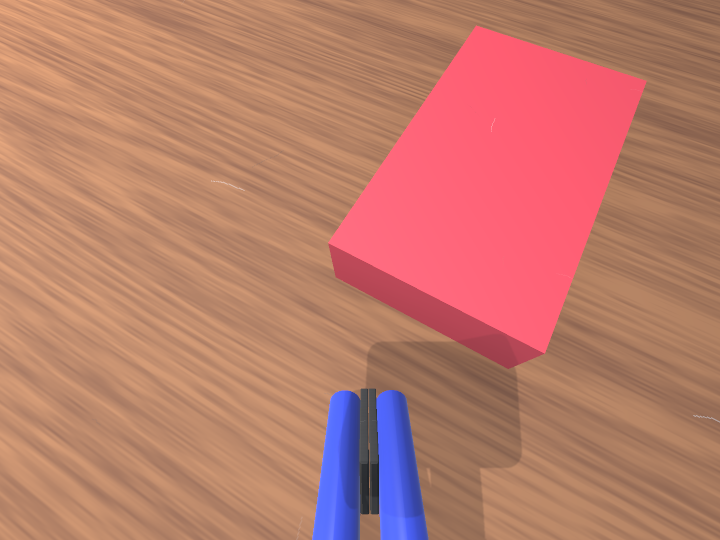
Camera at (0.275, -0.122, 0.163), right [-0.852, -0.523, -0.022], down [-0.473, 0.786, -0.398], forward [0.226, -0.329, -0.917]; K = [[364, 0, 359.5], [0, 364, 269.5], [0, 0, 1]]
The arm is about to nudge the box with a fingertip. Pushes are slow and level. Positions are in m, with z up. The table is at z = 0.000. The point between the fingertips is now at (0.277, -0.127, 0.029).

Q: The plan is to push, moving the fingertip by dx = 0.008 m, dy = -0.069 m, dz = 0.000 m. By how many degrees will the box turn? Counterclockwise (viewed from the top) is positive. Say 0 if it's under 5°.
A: 0
